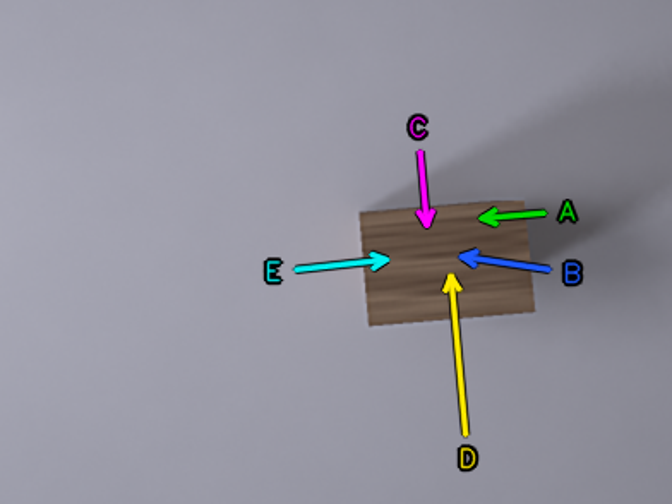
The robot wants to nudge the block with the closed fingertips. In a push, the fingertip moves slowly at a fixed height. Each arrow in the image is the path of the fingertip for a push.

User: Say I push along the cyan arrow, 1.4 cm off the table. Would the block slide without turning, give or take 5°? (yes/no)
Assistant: yes
